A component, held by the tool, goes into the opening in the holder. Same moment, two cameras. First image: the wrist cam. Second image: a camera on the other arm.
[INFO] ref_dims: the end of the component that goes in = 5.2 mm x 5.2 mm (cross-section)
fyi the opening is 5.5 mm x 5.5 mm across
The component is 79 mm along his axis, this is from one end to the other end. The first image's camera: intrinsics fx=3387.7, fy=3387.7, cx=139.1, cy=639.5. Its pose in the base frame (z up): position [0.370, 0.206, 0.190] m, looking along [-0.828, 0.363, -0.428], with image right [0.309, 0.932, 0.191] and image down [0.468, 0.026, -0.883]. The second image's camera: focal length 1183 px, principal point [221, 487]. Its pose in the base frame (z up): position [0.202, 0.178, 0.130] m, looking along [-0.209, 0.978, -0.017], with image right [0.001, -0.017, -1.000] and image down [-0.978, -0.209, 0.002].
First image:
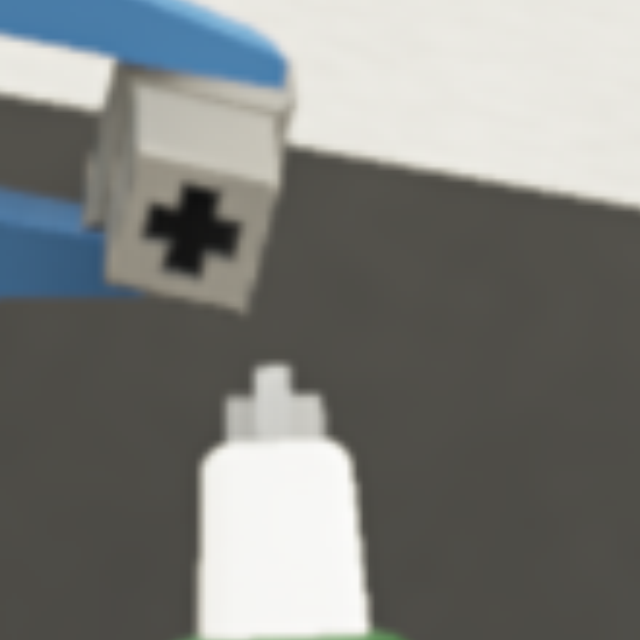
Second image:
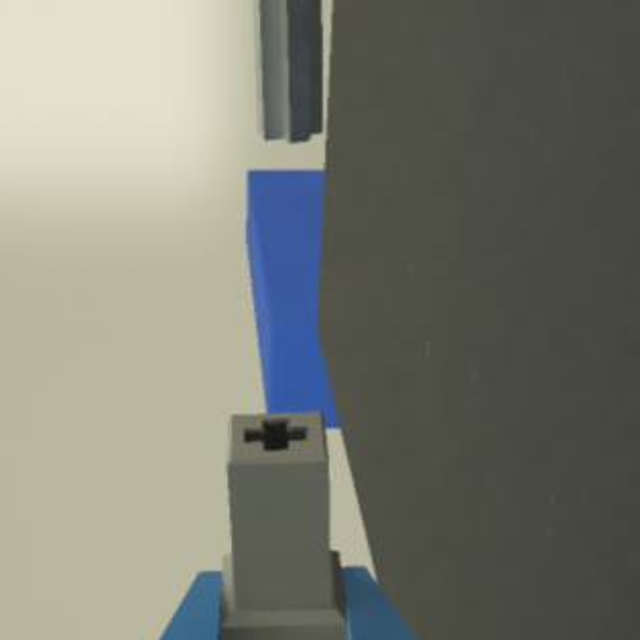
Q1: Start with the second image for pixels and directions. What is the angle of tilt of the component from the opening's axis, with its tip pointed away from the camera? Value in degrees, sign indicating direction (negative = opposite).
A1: 1
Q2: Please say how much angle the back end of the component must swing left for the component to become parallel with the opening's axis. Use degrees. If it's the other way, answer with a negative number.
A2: 0
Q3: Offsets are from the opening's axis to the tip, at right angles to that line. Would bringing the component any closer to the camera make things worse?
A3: No
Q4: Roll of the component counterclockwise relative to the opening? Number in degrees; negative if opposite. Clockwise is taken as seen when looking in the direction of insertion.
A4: 16
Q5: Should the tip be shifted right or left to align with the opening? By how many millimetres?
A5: 2.0 mm left
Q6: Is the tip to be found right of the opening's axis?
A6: Yes
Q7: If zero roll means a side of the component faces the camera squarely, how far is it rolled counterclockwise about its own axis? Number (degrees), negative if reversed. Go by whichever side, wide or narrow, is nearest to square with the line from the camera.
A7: 18
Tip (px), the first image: [273, 411]
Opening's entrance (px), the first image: [191, 232]
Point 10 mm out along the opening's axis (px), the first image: [193, 276]
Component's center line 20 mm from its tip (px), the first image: [279, 535]
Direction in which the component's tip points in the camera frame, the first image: [0.02, -0.37, 0.93]
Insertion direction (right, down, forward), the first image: [0.00, -0.38, 0.93]
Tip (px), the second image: [290, 134]
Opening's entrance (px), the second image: [276, 434]
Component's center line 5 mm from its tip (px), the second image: [289, 73]
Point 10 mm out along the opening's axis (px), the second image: [273, 335]
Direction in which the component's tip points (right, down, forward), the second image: [0.05, 0.84, 0.54]
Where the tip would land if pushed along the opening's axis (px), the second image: [297, 408]
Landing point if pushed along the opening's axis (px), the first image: [259, 281]
